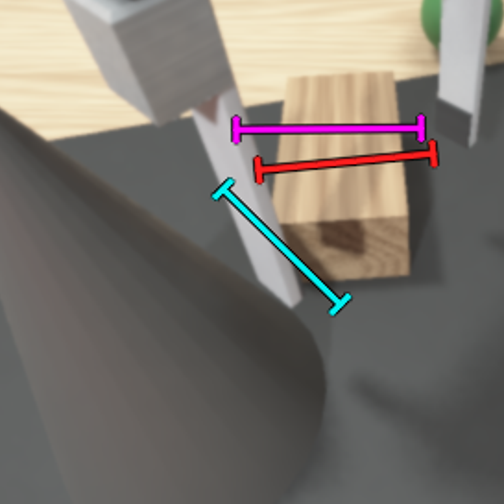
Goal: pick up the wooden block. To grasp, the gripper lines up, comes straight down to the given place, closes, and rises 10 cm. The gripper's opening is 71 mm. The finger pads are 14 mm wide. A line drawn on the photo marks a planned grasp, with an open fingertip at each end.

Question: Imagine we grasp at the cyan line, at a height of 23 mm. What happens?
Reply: It slips out as the fingers close.
